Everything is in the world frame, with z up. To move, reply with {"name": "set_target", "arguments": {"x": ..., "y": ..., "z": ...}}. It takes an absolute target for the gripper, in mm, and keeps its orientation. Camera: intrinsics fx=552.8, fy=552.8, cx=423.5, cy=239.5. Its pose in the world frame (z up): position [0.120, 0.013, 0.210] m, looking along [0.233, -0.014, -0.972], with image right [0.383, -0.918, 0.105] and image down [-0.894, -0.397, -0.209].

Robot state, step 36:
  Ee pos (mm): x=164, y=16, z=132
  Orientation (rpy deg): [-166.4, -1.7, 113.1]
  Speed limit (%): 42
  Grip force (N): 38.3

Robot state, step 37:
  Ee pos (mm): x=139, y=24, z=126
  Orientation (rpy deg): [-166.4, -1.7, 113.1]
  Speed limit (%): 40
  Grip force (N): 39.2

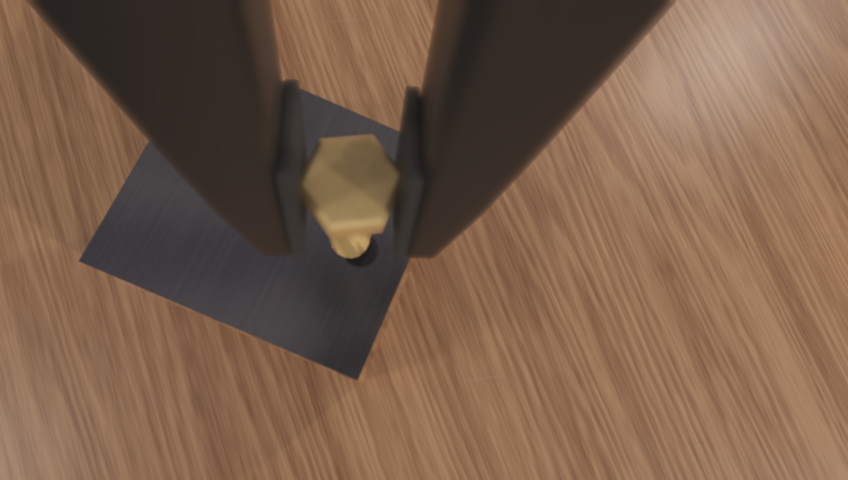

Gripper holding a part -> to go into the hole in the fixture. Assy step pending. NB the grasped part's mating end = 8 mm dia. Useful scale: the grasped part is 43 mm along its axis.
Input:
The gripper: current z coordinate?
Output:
126 mm

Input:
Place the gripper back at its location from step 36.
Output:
{"name": "set_target", "arguments": {"x": 164, "y": 16, "z": 132}}

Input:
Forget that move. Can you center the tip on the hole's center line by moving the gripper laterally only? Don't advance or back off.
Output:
{"name": "set_target", "arguments": {"x": 144, "y": 24, "z": 126}}

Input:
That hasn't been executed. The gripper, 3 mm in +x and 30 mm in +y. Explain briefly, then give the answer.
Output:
Now at x=139, y=24, z=126
Move by x=3, y=30, z=0
x: 139 + 3 = 142
y: 24 + 30 = 54
z: 126 + 0 = 126
Answer: {"name": "set_target", "arguments": {"x": 142, "y": 54, "z": 126}}
